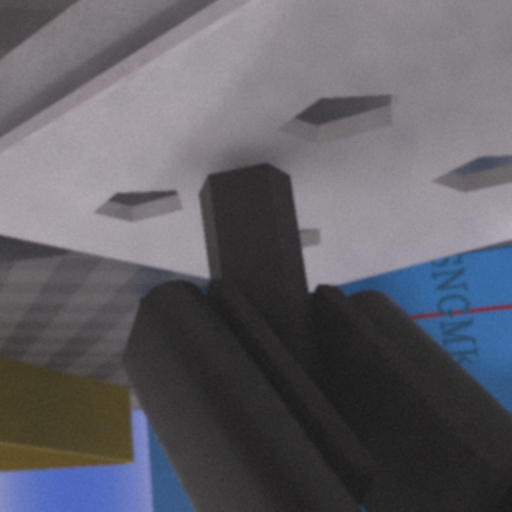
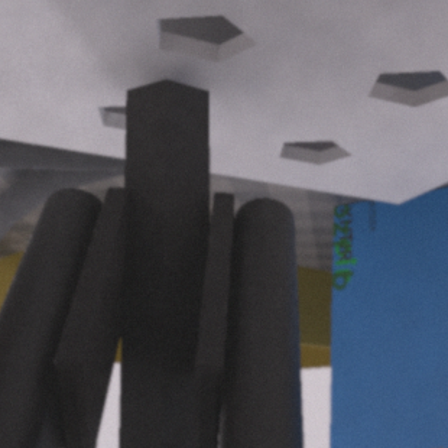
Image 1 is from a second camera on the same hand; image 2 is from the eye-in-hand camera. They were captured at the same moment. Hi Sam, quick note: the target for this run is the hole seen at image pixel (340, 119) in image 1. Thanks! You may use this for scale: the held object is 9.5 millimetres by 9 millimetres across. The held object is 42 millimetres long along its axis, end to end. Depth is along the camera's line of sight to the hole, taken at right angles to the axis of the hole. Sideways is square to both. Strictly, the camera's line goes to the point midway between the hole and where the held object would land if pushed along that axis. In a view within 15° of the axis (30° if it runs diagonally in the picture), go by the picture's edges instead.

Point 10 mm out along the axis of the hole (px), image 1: (353, 214)
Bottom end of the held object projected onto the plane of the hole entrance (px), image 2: (170, 79)
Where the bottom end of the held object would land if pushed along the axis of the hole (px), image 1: (239, 163)

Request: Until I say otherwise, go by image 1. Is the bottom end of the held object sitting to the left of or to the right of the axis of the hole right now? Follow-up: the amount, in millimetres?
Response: 10 mm left

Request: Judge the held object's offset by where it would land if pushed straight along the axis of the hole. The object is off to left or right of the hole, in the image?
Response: Left

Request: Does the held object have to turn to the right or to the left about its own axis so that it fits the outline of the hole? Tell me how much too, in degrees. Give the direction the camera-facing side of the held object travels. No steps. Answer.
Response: 21° right
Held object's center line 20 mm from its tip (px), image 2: (167, 263)

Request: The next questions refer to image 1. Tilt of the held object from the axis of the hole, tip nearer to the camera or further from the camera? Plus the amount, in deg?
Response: 3° nearer

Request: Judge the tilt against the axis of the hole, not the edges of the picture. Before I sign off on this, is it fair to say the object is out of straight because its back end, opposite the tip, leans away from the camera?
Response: Yes

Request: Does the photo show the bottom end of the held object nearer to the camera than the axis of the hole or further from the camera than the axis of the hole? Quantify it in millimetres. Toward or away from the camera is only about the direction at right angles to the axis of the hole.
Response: 7 mm further

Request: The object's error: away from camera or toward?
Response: Away from the camera.
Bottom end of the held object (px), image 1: (241, 180)
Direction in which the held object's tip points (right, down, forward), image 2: [-0.04, -0.97, 0.23]

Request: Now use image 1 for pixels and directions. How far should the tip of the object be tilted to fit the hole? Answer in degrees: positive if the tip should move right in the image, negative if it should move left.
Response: +2°

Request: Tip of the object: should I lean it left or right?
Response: Right.
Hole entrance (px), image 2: (203, 38)
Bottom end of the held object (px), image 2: (169, 95)
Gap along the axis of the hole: 2 mm

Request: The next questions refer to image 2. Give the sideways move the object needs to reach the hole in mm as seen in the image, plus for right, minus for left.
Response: +3 mm

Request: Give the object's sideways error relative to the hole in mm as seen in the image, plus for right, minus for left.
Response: -3 mm
